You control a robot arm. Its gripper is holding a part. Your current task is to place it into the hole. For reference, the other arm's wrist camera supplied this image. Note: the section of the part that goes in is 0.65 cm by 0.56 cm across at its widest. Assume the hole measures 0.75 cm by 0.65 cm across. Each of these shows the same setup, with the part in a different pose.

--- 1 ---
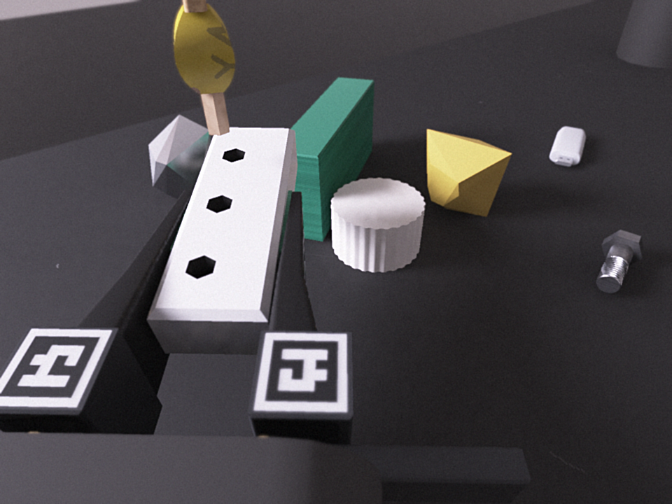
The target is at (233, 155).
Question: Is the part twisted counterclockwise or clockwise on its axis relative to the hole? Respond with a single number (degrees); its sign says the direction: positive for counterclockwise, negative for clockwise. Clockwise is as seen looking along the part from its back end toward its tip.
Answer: +16
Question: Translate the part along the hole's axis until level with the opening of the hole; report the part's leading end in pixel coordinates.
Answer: (226, 162)
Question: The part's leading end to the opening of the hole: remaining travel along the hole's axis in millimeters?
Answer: 10.4 mm

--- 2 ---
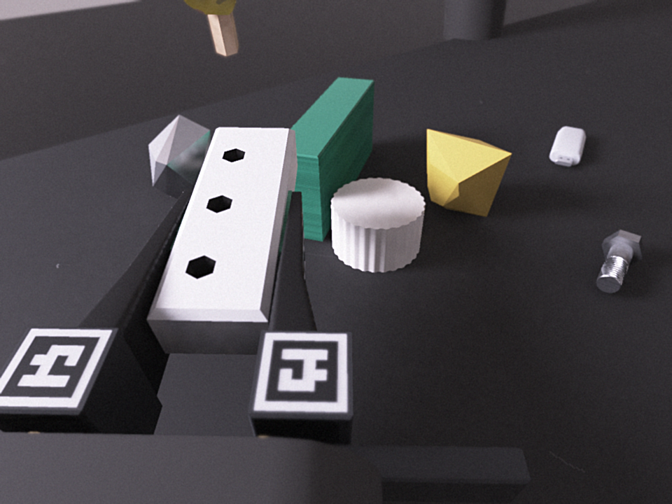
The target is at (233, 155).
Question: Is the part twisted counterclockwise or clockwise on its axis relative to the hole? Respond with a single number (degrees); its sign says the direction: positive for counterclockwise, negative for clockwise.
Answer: +1
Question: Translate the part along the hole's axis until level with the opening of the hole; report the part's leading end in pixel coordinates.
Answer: (242, 133)
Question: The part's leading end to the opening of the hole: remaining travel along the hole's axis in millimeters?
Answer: 26.1 mm

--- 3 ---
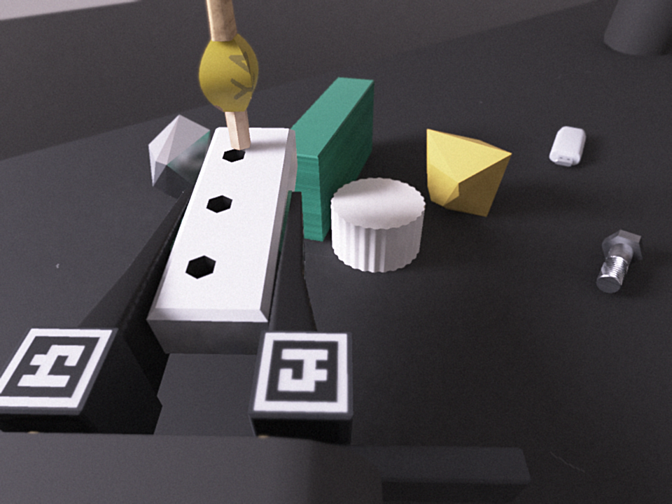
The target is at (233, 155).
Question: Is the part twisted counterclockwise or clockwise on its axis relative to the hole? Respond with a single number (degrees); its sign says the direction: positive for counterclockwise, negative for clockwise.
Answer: +3
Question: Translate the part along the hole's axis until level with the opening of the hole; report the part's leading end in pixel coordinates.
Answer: (241, 147)
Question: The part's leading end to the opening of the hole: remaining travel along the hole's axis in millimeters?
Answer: 0.7 mm
